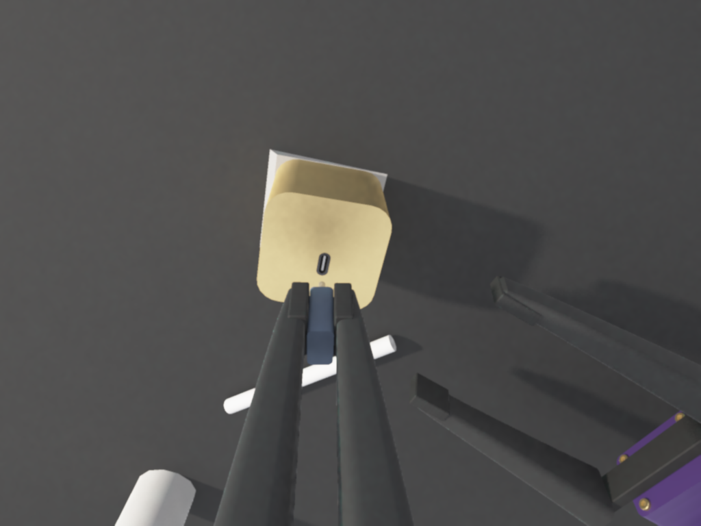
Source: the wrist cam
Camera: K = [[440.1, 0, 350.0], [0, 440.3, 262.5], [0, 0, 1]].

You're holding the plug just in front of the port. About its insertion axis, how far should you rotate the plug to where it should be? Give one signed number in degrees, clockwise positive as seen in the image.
+8°

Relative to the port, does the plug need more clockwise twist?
Yes.

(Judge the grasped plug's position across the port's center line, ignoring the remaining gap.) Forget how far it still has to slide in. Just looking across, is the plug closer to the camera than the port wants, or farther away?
farther away
